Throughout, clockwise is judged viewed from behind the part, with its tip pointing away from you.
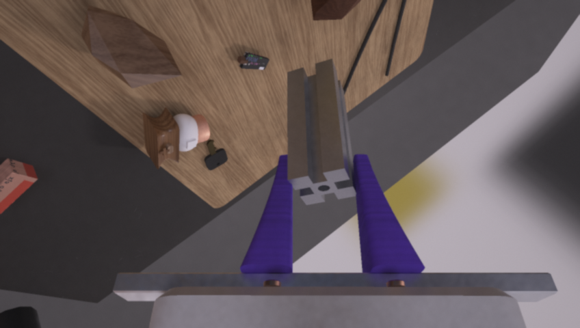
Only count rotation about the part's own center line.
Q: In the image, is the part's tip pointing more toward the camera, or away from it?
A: away
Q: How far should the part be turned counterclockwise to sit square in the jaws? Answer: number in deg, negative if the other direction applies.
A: -20
